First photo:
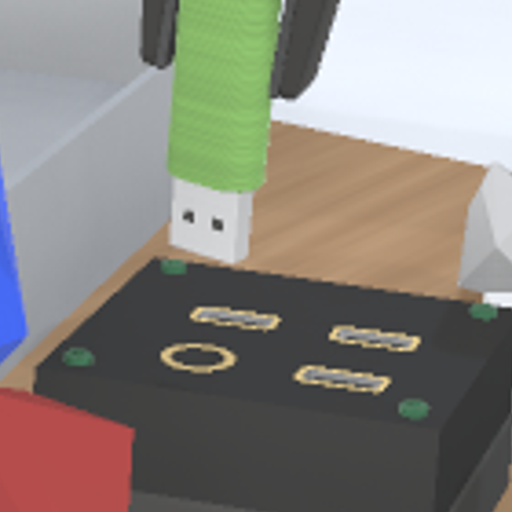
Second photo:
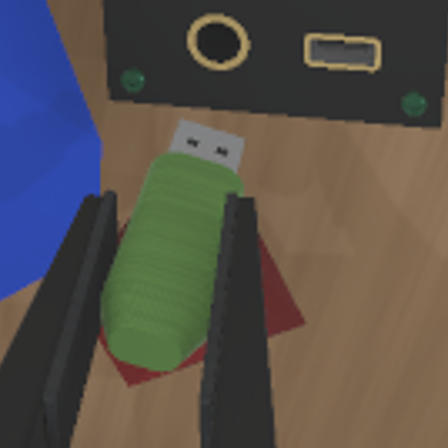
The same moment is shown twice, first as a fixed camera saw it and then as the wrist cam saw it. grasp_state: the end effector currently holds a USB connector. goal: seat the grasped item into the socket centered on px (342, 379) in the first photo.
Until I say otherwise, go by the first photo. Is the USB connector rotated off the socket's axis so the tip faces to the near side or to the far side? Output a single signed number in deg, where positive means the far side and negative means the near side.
1
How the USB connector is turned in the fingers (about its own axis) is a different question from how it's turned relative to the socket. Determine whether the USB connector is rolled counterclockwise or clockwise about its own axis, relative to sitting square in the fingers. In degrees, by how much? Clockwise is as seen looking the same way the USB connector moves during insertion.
16° clockwise
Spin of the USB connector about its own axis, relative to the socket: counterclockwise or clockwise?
Clockwise
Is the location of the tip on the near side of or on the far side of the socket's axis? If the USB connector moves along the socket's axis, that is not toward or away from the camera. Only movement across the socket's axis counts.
Near side
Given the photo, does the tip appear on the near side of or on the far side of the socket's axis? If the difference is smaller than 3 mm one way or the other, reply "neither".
neither
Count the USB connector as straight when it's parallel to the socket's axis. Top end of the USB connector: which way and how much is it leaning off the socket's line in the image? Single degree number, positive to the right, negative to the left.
2°
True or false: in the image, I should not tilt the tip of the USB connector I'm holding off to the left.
True
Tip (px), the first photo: [208, 251]
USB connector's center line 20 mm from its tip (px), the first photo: [219, 128]
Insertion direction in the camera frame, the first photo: [-0.04, 0.91, 0.42]
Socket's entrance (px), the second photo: [342, 52]
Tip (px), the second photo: [210, 137]
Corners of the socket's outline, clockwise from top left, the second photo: [309, 38], [375, 43], [374, 66], [309, 61]
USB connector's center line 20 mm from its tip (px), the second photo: [187, 212]
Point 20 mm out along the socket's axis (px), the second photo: [329, 110]
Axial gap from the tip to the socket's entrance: 20.5 mm
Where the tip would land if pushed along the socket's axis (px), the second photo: [233, 77]
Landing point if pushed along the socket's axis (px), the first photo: [202, 375]
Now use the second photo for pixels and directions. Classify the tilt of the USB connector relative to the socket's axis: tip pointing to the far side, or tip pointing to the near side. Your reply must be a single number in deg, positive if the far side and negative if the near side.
0
